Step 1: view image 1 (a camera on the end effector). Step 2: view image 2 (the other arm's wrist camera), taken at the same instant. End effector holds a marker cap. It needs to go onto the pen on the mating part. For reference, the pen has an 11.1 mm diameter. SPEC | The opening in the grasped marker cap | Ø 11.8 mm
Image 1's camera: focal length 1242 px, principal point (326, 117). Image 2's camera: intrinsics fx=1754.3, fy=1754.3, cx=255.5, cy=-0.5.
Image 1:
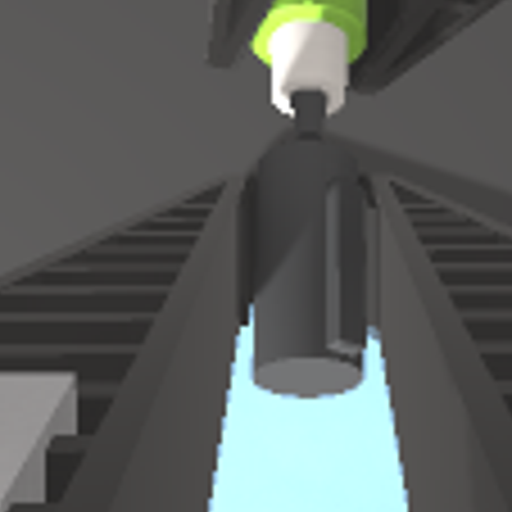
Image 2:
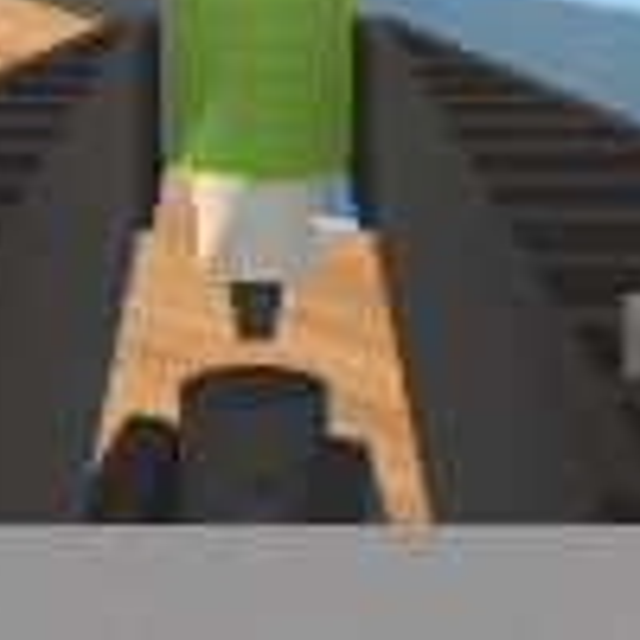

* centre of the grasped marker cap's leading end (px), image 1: (308, 165)
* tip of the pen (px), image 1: (309, 137)
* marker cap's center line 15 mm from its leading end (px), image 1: (308, 266)
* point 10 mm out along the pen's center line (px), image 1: (309, 202)
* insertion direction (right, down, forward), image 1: [-0.01, -0.85, 0.53]
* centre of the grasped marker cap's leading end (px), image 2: (254, 385)
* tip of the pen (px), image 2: (255, 337)
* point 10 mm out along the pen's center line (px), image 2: (255, 445)
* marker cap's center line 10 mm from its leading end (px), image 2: (254, 492)
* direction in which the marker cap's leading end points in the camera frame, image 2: [0.00, -1.00, -0.08]
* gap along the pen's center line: 4 mm
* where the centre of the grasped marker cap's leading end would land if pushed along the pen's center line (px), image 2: (254, 337)
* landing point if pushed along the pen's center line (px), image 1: (308, 137)
